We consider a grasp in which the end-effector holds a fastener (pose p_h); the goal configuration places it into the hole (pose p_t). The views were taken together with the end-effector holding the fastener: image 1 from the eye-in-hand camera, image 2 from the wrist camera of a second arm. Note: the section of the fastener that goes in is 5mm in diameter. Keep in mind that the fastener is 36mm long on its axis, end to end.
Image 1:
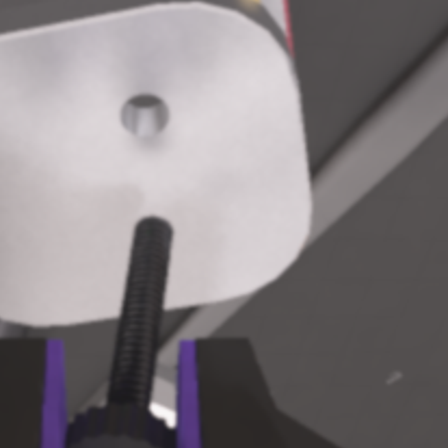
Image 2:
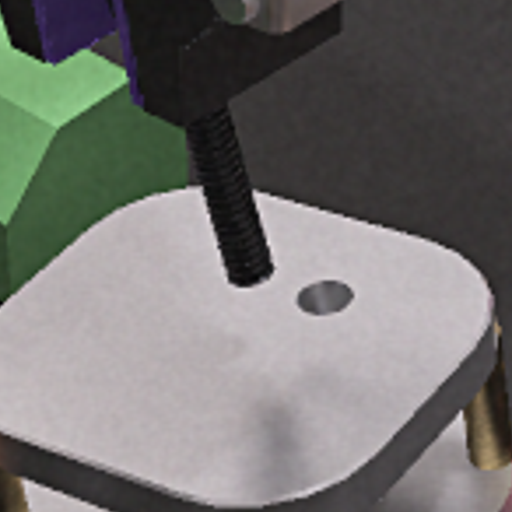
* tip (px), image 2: (251, 275)
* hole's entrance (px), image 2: (325, 297)
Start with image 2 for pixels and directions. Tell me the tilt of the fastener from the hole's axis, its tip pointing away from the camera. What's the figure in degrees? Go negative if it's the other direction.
-4
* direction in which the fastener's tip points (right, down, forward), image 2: [0.26, 0.87, 0.42]
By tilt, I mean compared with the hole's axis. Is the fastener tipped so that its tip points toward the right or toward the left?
Its tip points toward the right.
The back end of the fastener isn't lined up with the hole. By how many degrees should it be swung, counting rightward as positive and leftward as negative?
+6°
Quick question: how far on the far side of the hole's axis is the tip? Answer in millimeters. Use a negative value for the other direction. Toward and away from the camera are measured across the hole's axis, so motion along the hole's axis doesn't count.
-6.9
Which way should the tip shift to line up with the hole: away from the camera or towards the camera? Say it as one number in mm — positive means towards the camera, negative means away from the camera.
-6.9
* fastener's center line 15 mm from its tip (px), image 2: (214, 148)
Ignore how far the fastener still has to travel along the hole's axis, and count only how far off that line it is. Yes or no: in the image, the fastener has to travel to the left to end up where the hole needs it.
No
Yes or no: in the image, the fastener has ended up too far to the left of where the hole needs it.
Yes
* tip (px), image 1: (154, 229)
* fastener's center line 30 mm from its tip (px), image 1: (125, 423)
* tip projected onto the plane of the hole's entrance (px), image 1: (152, 181)
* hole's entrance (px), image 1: (144, 115)
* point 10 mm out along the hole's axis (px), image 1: (146, 167)
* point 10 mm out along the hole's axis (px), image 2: (312, 219)
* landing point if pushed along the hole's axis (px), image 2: (264, 348)
